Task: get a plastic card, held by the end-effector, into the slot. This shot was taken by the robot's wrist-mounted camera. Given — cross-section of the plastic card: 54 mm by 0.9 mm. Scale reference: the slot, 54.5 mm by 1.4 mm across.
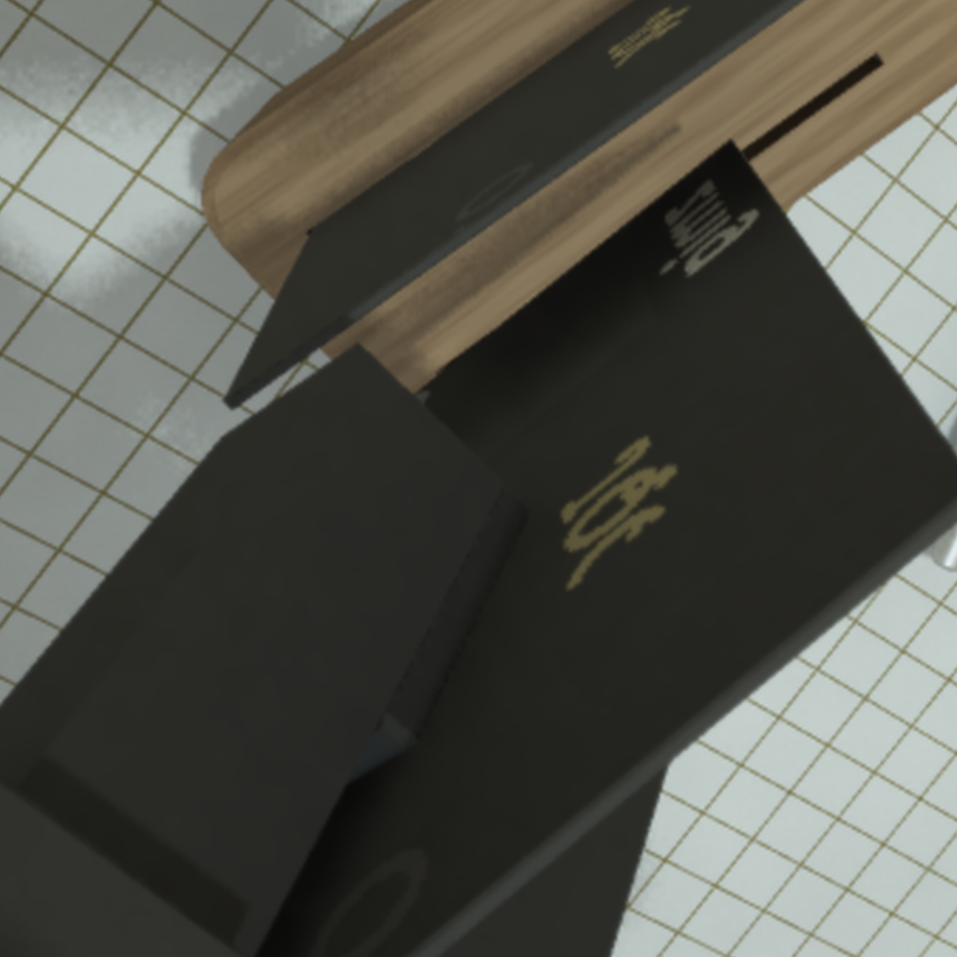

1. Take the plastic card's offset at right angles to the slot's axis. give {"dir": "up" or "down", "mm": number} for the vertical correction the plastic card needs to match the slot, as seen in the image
{"dir": "up", "mm": 5.2}
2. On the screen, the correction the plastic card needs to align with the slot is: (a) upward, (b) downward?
(a) upward
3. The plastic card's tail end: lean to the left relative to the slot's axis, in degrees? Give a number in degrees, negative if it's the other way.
0
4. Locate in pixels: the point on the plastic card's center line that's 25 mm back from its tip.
(489, 428)
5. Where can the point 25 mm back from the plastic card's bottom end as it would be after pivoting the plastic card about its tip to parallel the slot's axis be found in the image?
(489, 428)
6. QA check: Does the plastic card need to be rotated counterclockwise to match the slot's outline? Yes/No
No
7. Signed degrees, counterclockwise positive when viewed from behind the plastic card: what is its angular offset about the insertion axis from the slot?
+3
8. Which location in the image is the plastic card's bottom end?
(493, 335)
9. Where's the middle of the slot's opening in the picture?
(663, 215)
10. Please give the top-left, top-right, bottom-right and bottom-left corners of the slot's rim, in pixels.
(441, 366), (869, 57), (877, 68), (451, 377)
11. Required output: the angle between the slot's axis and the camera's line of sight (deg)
13
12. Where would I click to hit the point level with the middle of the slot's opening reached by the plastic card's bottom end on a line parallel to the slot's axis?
(496, 278)
